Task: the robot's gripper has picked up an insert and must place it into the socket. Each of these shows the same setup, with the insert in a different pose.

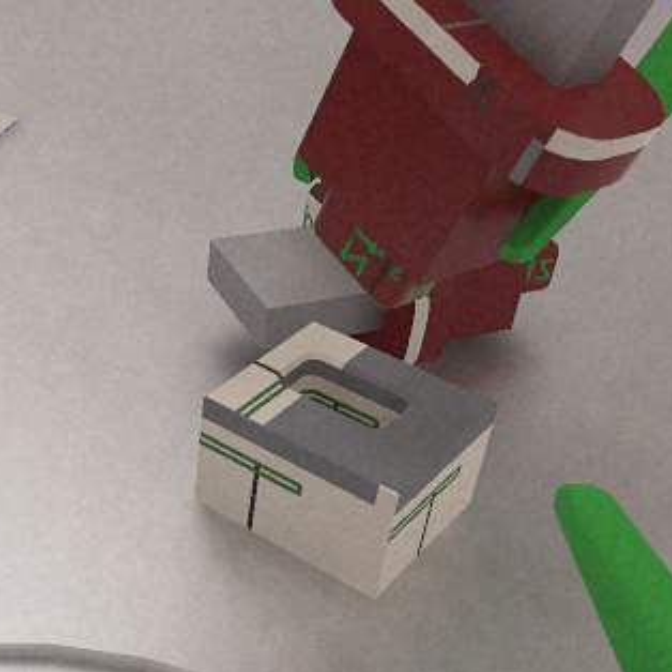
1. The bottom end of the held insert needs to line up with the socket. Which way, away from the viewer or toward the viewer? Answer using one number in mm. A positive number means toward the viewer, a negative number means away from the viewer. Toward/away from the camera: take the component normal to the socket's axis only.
+6

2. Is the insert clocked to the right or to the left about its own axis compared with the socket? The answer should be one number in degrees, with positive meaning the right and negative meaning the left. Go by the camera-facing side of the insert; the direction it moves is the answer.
-14

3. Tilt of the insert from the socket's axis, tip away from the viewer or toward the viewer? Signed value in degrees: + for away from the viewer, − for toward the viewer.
+9

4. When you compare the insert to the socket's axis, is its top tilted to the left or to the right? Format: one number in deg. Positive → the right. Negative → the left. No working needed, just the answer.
+16

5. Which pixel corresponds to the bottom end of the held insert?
(368, 261)

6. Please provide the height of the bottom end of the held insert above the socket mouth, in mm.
25

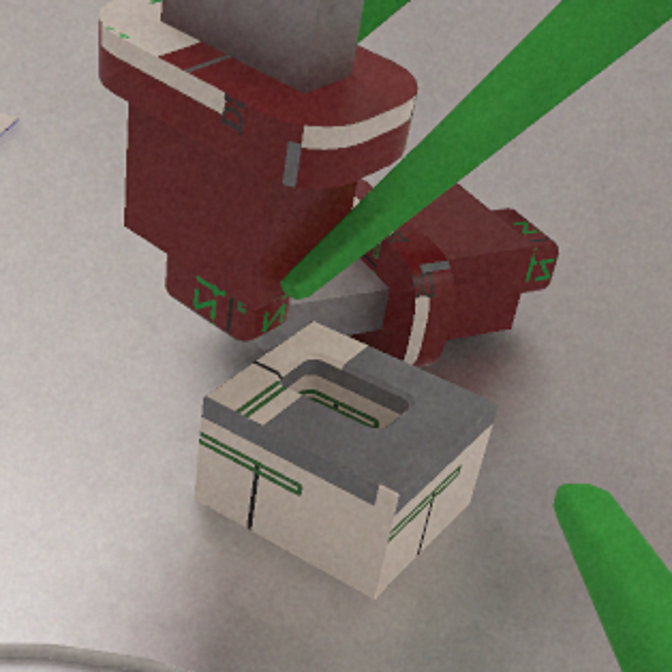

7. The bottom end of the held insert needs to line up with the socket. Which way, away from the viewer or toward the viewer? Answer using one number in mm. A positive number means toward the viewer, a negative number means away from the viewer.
+4

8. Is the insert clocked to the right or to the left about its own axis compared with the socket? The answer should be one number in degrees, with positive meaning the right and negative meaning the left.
-8

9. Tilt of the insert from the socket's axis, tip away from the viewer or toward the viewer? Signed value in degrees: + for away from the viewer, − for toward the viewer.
+4

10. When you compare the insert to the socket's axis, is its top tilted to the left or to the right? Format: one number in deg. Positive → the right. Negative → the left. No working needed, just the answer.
+1

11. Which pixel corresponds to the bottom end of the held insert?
(224, 305)

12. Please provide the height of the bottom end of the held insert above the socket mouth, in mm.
13

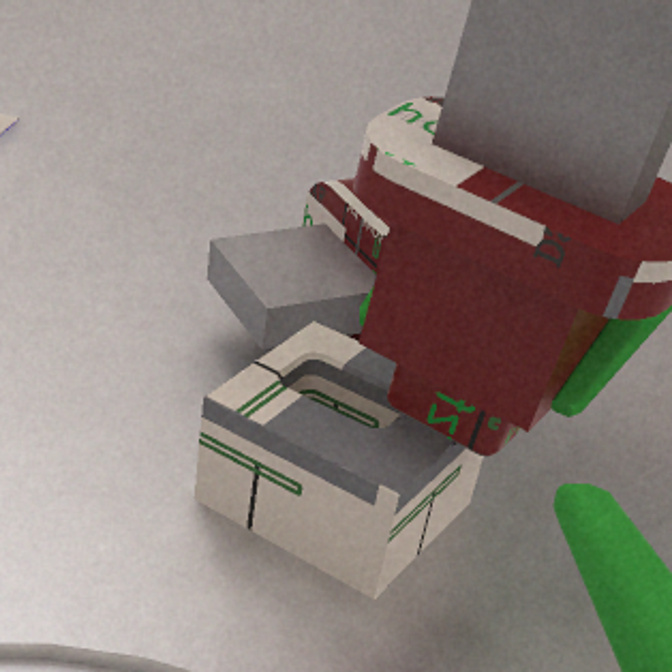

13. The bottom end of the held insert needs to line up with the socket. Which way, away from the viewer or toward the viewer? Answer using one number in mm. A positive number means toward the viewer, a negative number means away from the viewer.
-4

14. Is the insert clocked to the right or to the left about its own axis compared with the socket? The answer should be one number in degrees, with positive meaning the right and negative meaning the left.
0

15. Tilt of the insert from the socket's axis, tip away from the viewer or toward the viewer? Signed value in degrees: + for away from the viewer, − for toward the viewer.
+2

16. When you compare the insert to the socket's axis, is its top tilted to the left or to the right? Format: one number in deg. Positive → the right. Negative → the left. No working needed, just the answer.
+4

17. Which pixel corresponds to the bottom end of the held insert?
(451, 416)

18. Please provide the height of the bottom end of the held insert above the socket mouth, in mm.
1

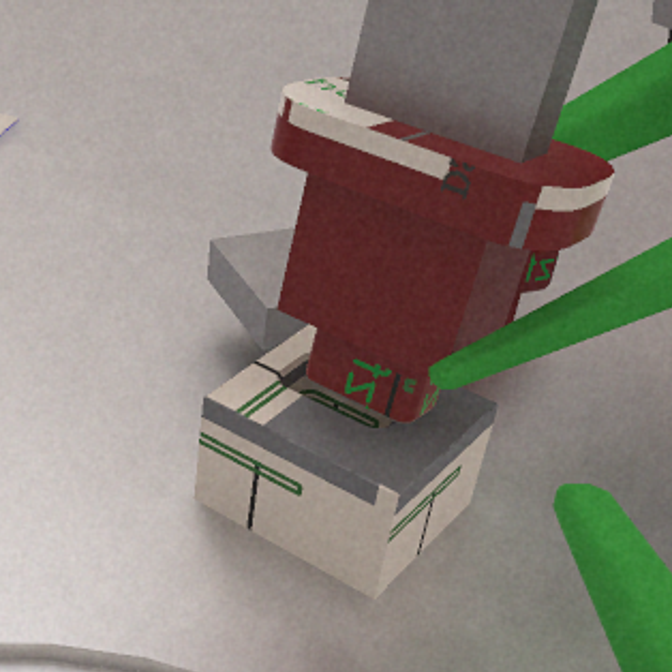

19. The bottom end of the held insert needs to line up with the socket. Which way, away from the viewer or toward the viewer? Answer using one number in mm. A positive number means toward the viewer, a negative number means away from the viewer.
-4

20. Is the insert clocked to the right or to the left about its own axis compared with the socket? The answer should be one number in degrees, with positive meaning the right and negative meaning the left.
0

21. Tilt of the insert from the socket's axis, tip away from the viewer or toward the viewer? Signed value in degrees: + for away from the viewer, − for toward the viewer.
-8

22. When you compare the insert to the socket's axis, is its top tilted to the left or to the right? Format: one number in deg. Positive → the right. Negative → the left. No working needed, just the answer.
+4

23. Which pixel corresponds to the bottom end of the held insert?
(368, 392)

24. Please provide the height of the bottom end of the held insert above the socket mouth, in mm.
3

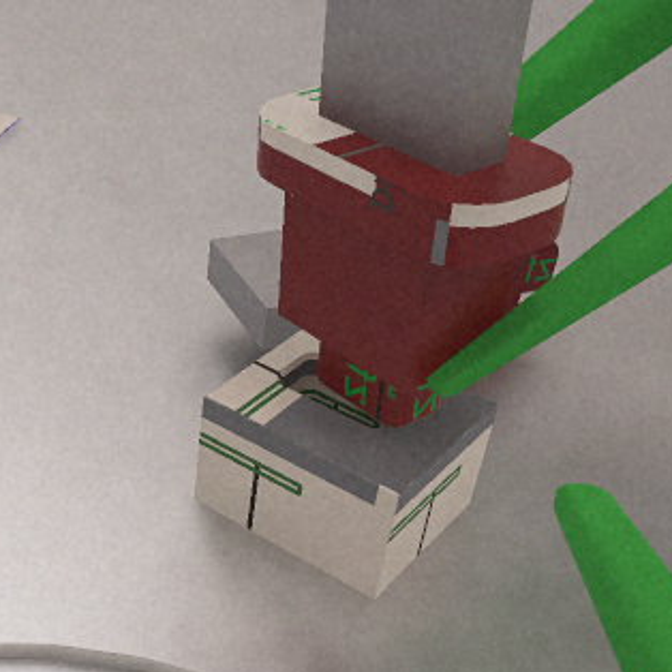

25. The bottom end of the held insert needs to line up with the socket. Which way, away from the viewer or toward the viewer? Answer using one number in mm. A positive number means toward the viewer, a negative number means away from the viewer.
-2

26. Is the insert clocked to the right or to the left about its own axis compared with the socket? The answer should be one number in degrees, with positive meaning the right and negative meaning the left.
-17

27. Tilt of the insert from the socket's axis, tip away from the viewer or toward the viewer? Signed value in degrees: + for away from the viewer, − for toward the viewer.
-2

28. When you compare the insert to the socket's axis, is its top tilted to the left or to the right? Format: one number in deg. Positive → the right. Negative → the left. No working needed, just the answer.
-4

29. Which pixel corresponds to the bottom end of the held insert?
(376, 394)

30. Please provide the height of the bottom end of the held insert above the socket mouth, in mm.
1

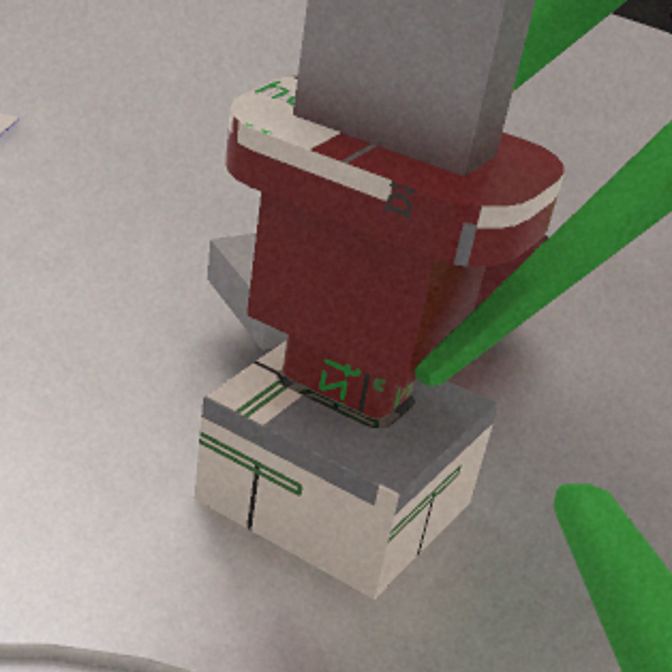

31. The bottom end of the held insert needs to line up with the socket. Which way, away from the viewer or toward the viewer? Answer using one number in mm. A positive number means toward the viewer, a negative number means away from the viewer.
0

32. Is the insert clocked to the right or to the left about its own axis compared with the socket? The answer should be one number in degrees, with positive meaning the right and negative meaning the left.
0

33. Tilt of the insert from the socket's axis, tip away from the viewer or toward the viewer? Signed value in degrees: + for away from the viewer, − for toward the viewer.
0

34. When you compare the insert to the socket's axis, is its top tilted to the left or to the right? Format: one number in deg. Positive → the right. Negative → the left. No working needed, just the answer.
0

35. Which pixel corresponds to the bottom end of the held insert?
(345, 385)

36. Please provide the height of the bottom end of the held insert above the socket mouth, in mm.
1

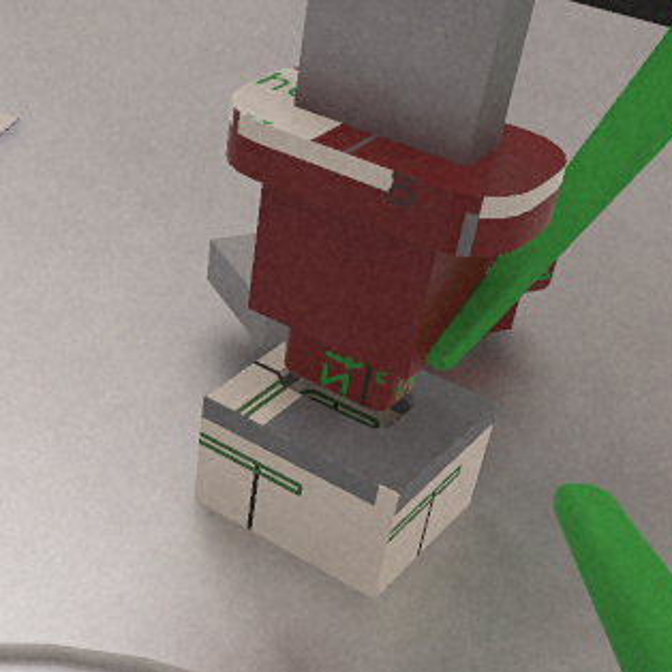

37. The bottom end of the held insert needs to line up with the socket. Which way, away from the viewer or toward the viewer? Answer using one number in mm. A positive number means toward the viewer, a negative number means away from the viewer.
0

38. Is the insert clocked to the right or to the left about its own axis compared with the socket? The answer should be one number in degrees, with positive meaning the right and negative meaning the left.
0

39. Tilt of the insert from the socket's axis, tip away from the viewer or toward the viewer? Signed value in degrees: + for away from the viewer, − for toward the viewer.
0

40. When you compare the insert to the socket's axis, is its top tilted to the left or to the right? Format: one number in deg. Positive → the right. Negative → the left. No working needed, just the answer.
0

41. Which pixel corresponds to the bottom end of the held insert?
(346, 378)

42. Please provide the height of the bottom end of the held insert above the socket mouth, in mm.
3

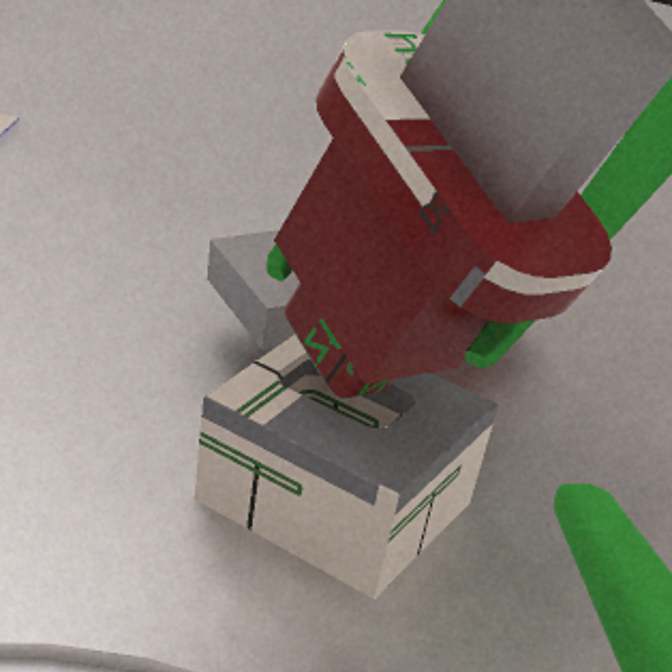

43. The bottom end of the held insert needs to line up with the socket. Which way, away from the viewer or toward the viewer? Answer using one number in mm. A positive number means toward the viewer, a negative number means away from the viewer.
+2

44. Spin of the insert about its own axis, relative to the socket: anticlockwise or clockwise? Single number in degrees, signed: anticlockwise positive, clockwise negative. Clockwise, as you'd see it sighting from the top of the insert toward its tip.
-21

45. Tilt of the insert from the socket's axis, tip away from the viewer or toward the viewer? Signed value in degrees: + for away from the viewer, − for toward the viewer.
+10

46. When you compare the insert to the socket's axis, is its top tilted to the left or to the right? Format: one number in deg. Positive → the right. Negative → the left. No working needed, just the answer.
+20

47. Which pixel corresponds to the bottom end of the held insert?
(332, 350)

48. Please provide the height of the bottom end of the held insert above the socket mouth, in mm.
7
